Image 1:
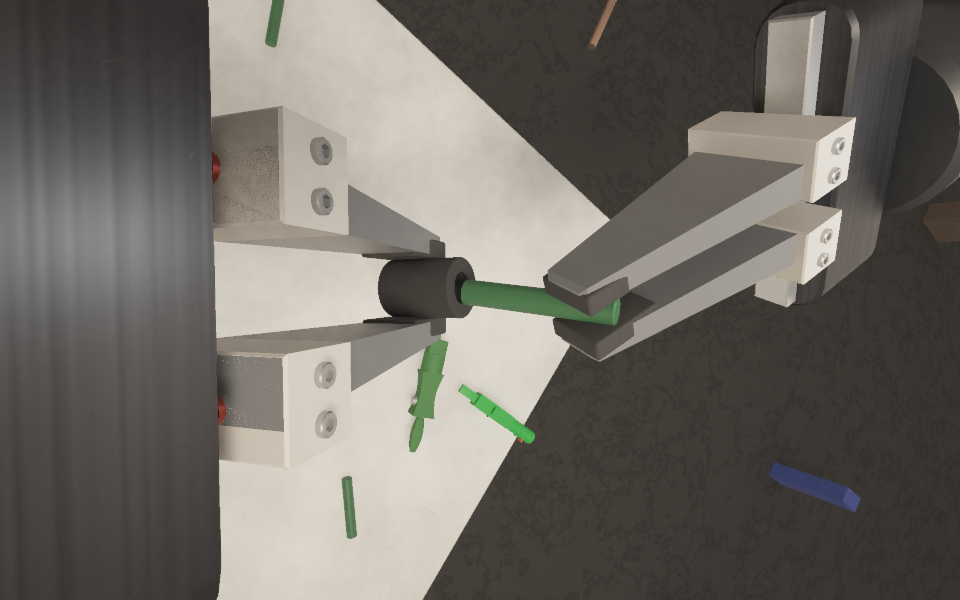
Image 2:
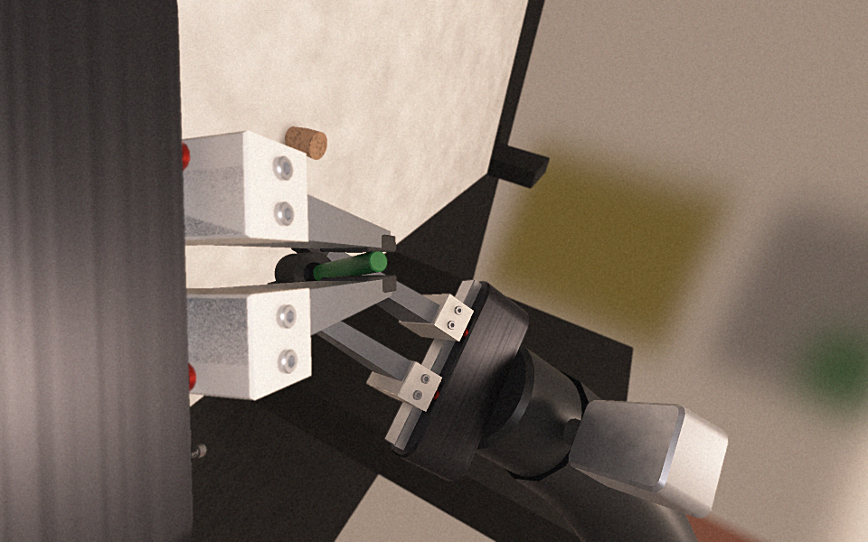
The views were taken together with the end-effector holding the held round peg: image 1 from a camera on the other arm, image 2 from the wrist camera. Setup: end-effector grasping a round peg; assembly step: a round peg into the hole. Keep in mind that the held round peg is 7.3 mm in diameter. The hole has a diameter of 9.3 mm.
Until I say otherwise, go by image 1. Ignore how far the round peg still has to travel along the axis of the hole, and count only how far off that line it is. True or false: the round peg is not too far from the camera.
True
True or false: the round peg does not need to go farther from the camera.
False
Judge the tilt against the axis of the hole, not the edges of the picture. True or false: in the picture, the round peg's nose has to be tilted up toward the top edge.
False
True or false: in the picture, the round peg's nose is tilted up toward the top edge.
True
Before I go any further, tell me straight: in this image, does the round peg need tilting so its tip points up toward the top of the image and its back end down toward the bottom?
No
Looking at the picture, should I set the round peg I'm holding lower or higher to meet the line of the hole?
higher
